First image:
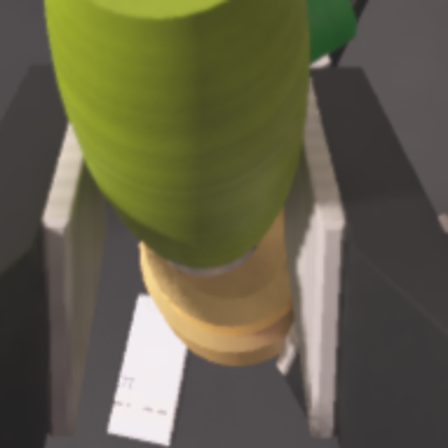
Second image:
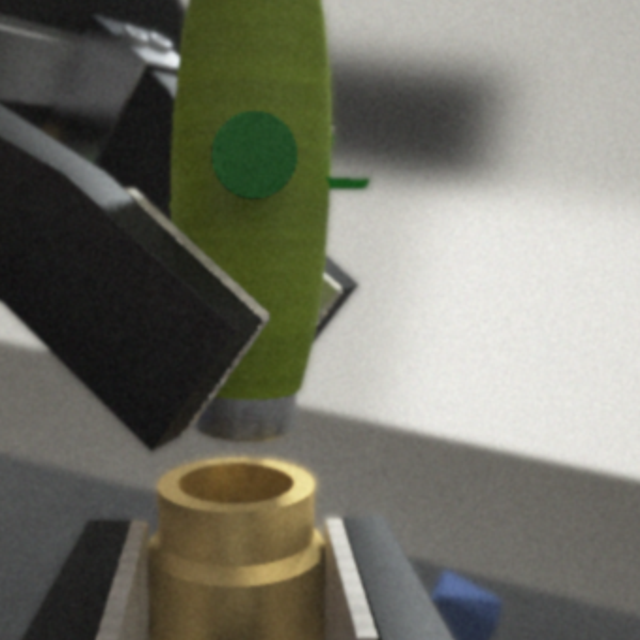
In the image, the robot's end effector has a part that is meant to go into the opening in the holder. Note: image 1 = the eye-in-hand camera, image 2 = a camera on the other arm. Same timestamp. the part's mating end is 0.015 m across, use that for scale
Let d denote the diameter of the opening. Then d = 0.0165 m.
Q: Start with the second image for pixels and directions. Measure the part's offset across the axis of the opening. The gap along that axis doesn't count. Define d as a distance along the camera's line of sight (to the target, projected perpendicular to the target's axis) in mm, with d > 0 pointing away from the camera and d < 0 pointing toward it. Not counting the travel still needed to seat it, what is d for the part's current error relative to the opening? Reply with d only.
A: 1.9

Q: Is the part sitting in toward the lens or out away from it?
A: out

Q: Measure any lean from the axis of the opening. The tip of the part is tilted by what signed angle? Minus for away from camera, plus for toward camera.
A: -3°

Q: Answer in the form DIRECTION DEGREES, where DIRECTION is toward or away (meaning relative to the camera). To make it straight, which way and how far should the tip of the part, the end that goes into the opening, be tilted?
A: toward 3

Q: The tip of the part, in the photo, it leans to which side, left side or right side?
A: left

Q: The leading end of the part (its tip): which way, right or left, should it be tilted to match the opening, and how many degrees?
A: Right, 2°

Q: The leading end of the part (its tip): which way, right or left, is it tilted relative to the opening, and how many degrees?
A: Left, 2°

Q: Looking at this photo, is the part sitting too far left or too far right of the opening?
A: It's sitting too far right.

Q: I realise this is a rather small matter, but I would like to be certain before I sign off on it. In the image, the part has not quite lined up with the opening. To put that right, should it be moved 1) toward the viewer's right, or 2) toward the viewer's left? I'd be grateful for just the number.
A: 2

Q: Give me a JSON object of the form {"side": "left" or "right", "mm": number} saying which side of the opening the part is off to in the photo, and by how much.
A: {"side": "right", "mm": 1.3}
